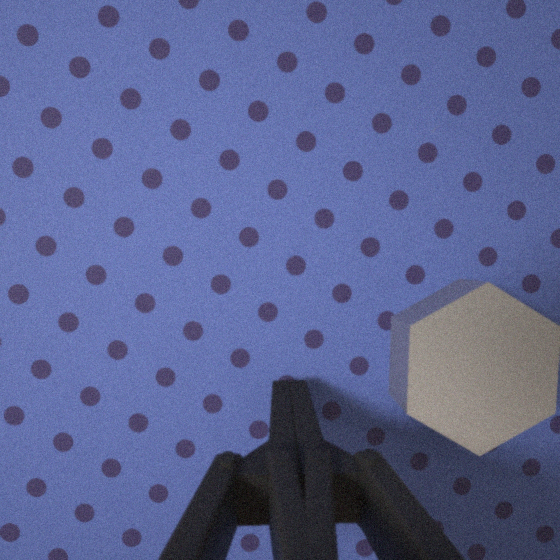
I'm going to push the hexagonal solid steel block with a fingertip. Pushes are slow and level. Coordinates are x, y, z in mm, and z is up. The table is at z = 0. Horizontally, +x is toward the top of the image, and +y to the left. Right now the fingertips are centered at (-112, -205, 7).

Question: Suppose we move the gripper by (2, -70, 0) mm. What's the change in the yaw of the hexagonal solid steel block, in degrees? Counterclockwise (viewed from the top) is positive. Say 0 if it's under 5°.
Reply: 22

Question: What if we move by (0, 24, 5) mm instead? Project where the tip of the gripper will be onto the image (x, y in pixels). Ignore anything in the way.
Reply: (227, 405)

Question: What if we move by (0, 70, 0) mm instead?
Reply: (111, 402)

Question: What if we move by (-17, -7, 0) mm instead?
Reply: (307, 439)
